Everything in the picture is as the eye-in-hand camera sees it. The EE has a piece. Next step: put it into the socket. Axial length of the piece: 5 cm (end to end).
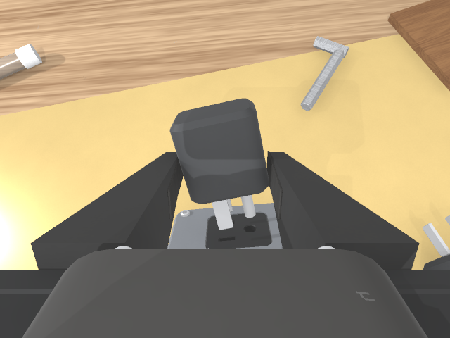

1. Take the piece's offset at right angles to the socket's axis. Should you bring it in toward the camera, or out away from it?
Out away from it
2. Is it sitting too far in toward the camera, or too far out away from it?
Too far in toward the camera
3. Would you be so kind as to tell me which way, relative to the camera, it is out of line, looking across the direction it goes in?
Toward the camera
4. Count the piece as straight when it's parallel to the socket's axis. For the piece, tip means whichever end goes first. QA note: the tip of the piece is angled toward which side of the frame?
Right
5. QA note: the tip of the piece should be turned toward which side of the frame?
Left
